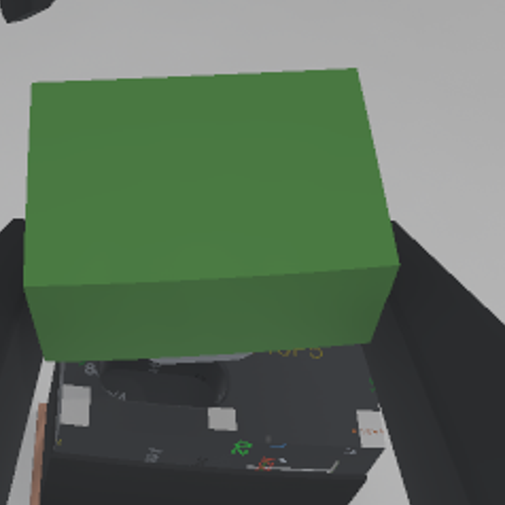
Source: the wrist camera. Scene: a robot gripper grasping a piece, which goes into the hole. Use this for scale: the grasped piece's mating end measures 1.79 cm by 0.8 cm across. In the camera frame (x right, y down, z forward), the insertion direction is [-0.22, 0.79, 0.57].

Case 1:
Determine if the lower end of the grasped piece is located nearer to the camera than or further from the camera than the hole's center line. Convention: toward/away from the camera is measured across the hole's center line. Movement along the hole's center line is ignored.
Further

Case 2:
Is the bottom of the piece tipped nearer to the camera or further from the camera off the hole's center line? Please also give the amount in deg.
13° further

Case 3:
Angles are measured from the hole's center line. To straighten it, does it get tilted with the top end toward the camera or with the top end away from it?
Top away

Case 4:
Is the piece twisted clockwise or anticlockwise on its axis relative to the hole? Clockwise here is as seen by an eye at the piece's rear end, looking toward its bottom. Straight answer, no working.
Anticlockwise

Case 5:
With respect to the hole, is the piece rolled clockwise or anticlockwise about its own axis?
Anticlockwise

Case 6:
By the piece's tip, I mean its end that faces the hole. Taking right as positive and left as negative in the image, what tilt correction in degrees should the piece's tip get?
-8°

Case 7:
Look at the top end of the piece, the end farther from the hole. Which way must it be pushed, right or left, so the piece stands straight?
Right

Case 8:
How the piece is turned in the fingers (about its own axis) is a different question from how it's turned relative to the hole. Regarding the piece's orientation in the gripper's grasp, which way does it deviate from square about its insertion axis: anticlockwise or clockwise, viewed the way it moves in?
Anticlockwise

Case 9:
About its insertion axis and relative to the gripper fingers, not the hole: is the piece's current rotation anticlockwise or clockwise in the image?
anticlockwise

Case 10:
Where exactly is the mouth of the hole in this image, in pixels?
[164, 374]

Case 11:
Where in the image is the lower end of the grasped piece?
[199, 339]

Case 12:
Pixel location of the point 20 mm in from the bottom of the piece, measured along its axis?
[200, 279]

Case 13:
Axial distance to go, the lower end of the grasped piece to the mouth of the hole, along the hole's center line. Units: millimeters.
9 mm

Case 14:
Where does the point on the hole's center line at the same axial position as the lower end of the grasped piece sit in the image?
[175, 343]

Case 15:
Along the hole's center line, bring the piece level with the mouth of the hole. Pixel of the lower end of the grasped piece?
[187, 370]
